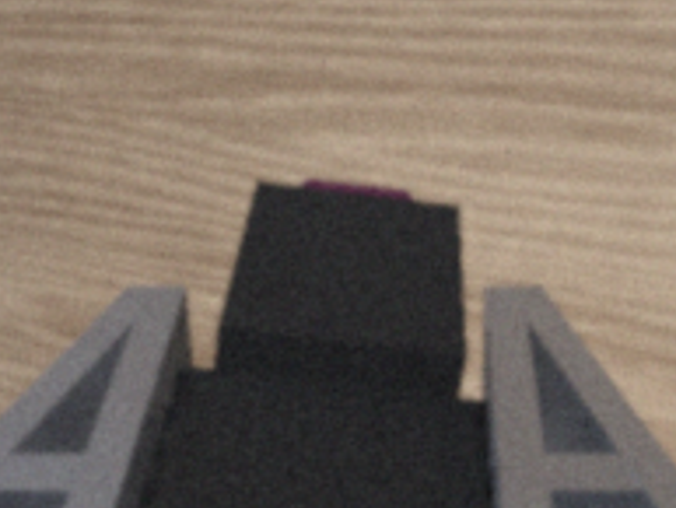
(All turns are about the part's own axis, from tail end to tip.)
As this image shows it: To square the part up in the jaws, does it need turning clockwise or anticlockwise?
Anticlockwise
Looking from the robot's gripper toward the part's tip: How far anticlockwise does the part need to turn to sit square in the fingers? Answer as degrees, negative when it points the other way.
+8
